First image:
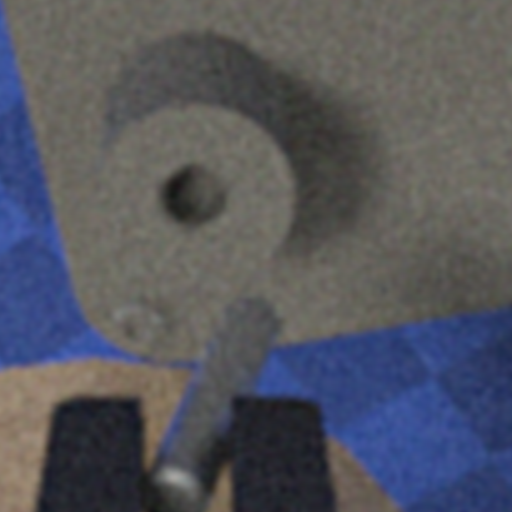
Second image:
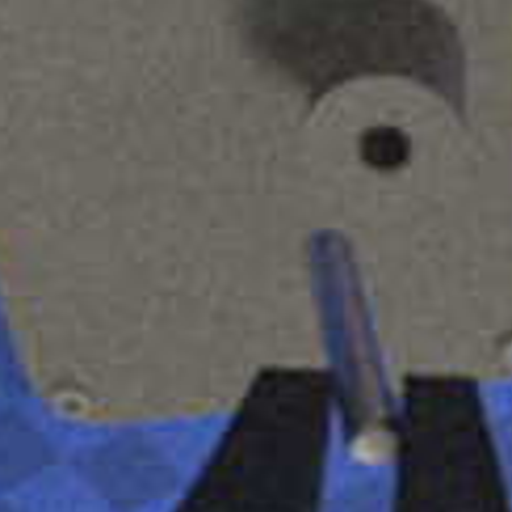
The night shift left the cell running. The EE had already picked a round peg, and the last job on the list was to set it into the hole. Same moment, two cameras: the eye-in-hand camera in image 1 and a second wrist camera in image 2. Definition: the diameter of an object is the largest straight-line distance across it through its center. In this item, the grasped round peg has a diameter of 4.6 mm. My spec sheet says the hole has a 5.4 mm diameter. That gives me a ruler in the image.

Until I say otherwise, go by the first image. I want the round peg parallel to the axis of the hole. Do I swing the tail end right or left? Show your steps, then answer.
Tip at (251, 319)
20 mm back along its center line: (197, 444)
If it were straight, that would be at (258, 448)
The difference has a component of 60.5 px left
At about 14.91 px/mm, that's 60.5 / 14.91 = 4.1 mm
Its tail end leans asin(4.1 / 20) = 12° that way, so its tip points right
Answer: Right
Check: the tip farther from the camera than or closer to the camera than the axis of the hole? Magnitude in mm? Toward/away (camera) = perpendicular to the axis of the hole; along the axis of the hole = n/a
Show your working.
The first image: tip at (251, 319), hole at (195, 199)
The second image: tip at (326, 247), hole at (383, 149)
Let g be the gap along the axis, d the offset away from the first image's camera, and s the offset to the right in the first image
s ≈ 4.3 mm
In the first image it looks 9.1 mm out along the axis: 0.38 g + 0.92 d - 0.03 s = 9.1
In the second image it looks 9.2 mm out along the axis: 0.5 g - 0.86 d + 0.07 s = 9.2
Solving: g = 20.5 mm, d = 1.6 mm
Answer: 1.6 mm farther
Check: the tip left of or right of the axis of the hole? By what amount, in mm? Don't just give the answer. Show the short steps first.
Tip at (251, 319), hole at (195, 199)
Gap along the axis ≈ 20.6 mm
Pushed straight in, it lands at (246, 214)
Its miss has a component of 50.8 px right
Scale that way ≈ 11.9 px/mm
Offset = 50.8 / 11.9 = 4.3 mm
Answer: 4.3 mm right
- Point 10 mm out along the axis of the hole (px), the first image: (194, 246)
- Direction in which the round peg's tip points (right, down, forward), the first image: [0.21, -0.47, 0.86]
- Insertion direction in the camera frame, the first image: [0.00, -0.49, 0.87]
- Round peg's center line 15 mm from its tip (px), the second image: (350, 344)
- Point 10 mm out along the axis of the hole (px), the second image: (378, 201)
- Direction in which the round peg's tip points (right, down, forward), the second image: [-0.14, -0.54, 0.83]
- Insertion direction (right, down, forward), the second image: [0.06, -0.54, 0.84]
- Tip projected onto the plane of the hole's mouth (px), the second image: (341, 135)
